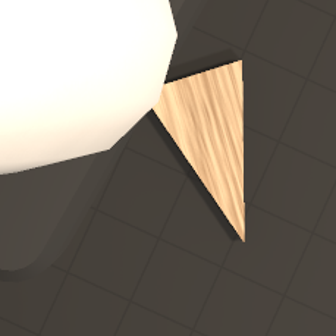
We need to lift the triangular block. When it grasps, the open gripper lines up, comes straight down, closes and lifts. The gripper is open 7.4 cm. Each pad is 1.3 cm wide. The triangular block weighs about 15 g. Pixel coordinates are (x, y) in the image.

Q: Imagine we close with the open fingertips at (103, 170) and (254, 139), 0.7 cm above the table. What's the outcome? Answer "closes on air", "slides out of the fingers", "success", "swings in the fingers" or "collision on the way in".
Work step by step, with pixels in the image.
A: Way in: clear.
The fingers overlap it by 0.5 cm from their tips.
Width at the pads: 3.0 cm
Once gripped, the pads press on it about 15° from head-on.
Weight: about 15 g
Center of mass: (209, 131), 0.8 cm horizontally from the middle of where it's gripped
The pads can hold that.
Answer: success
